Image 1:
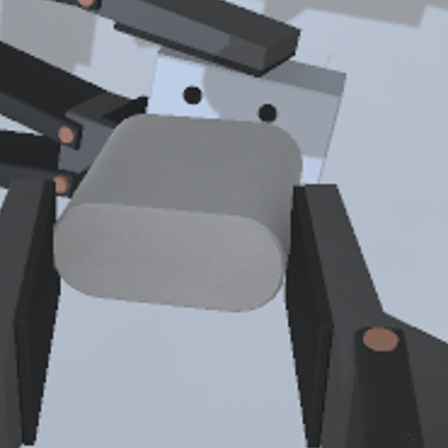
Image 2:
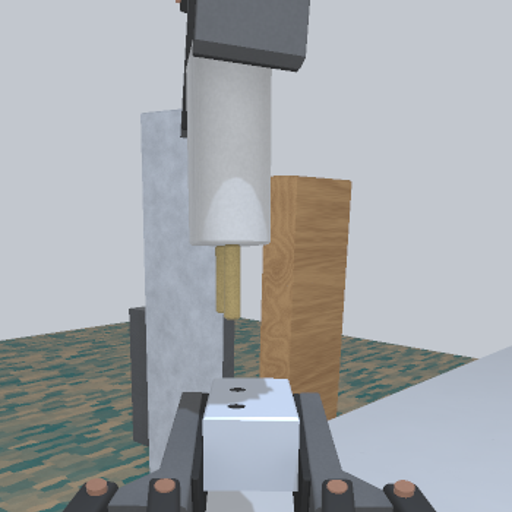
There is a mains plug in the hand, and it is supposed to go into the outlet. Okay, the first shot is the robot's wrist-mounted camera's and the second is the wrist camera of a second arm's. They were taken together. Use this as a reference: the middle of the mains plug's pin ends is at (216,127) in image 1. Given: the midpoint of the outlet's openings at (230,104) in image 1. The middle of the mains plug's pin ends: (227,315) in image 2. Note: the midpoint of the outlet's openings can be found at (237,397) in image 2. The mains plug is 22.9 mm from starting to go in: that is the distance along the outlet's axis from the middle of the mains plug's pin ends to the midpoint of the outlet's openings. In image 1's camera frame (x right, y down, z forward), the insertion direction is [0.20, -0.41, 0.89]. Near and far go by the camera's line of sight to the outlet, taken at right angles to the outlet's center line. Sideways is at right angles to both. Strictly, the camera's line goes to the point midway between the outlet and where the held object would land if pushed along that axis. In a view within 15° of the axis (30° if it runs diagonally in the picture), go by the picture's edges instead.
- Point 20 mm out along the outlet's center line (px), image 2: (237,326)
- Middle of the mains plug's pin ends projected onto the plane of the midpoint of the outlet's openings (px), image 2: (227,397)

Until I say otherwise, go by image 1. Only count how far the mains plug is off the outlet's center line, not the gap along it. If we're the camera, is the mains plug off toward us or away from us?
toward us
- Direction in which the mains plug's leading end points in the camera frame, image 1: [0.17, -0.41, 0.90]

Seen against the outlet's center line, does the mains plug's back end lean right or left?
Right

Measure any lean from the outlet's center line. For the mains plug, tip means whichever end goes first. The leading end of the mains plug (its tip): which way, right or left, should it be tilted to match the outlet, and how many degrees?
Right, 2°
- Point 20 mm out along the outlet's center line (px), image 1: (216,133)
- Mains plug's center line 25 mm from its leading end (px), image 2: (227,220)

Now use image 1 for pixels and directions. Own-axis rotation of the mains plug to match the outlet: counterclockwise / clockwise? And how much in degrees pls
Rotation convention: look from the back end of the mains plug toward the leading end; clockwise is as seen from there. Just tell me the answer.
9° clockwise

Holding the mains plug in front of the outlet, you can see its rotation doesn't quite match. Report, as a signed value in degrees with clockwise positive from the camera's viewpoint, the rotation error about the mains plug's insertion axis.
-9 degrees
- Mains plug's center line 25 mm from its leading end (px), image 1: (200,170)
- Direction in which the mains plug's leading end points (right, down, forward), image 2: [-0.01, 0.98, 0.22]

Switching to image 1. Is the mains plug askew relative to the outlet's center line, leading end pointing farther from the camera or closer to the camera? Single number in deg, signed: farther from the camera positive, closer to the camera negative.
1

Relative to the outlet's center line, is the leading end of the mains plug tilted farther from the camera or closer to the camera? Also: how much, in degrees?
1° farther
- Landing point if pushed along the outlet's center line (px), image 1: (232,94)
